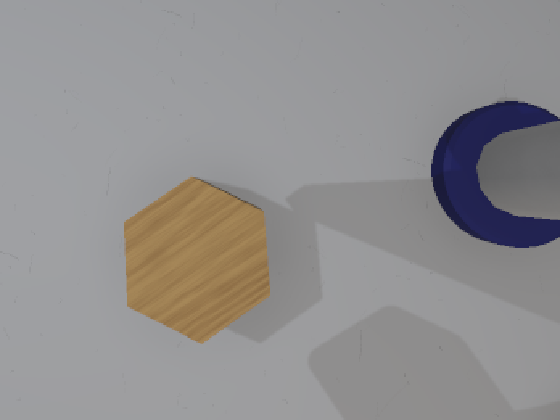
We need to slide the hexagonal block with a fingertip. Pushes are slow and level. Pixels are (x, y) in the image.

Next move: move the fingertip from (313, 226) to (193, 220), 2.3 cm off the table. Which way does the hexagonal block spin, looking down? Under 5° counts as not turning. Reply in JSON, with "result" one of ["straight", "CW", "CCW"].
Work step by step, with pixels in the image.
In the image, it goes mostly left.
The center of mass is at (199, 252).
The push's line passes above the center of mass.
Pushing left, above the center of mass, turns it counterclockwise.
Answer: {"result": "CCW"}
